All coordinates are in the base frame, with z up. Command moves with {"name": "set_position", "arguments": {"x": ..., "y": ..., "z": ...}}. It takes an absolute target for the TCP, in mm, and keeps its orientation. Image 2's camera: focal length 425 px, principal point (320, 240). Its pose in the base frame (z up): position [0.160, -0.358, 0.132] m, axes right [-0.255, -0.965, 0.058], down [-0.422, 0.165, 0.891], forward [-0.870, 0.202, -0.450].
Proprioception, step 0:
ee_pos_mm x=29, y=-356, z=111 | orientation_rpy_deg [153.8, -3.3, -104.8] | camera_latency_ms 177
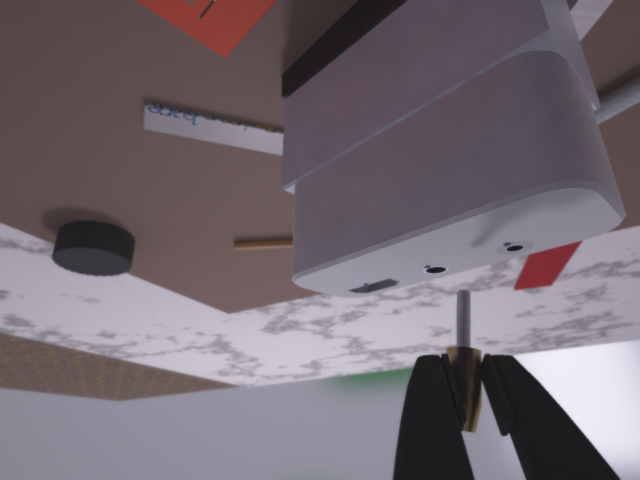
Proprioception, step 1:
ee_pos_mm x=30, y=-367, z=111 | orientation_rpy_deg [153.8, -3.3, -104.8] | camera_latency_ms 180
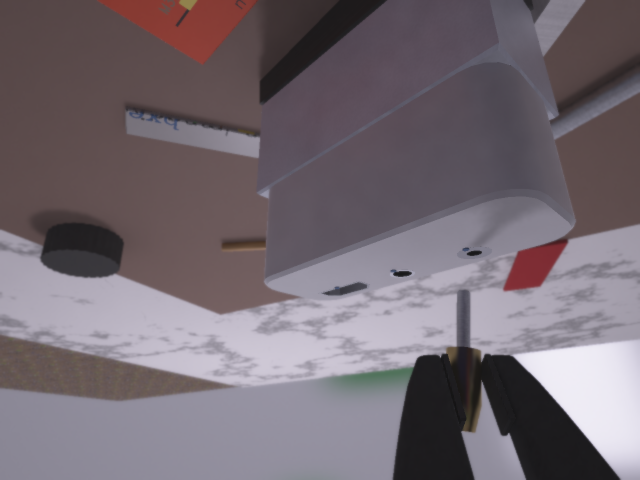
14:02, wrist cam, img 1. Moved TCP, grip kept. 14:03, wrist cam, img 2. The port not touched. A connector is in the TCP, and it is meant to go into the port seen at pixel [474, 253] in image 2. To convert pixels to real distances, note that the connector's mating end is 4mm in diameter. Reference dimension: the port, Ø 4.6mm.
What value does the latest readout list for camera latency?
180 ms
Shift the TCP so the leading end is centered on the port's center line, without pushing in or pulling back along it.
{"name": "set_position", "arguments": {"x": 34, "y": -371, "z": 111}}
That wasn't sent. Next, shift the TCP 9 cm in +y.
{"name": "set_position", "arguments": {"x": 30, "y": -277, "z": 111}}
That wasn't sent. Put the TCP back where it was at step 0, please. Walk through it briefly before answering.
Now at x=30, y=-367, z=111
Move by x=-1, y=11, z=0
x: 30 - 1 = 29
y: -367 + 11 = -356
z: 111 + 0 = 111
Answer: {"name": "set_position", "arguments": {"x": 29, "y": -356, "z": 111}}
